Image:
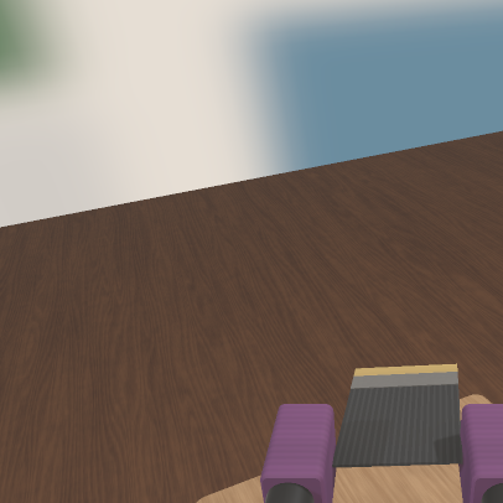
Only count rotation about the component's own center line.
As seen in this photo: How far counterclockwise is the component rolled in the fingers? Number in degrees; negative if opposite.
+5
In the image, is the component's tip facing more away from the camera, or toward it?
Away
